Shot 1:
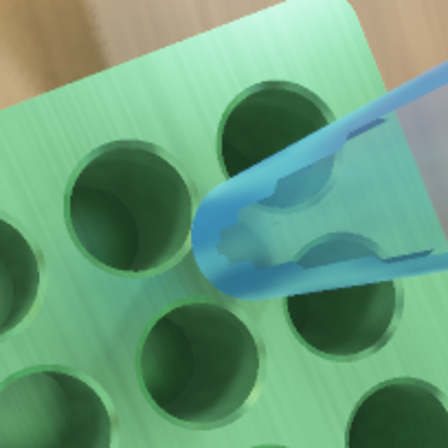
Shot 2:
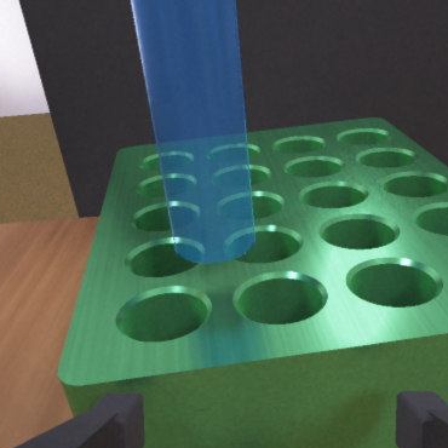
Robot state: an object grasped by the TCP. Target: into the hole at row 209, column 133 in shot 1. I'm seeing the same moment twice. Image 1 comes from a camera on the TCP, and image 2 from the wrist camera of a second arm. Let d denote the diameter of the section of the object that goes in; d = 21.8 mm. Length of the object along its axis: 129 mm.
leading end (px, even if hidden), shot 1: [250, 239]
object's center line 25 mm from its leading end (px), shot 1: [291, 225]
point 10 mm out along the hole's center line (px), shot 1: [143, 202]
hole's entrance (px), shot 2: [279, 296]
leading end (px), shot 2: [215, 245]
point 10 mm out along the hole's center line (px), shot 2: [278, 263]
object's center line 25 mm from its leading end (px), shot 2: [203, 155]
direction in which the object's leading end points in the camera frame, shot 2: [0.09, 0.84, 0.54]
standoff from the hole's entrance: 10.5 mm
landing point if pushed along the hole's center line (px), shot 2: [219, 278]
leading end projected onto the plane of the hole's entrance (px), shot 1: [235, 244]
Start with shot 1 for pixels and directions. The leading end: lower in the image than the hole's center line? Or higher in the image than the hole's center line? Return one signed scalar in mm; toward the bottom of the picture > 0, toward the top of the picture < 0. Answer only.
5.7
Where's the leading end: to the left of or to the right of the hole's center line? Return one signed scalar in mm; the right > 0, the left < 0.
18.9
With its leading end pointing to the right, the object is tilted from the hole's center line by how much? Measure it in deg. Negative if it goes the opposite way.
0
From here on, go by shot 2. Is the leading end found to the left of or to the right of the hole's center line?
left
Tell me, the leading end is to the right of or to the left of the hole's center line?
left
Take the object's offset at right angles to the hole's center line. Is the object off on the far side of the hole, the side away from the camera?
Yes
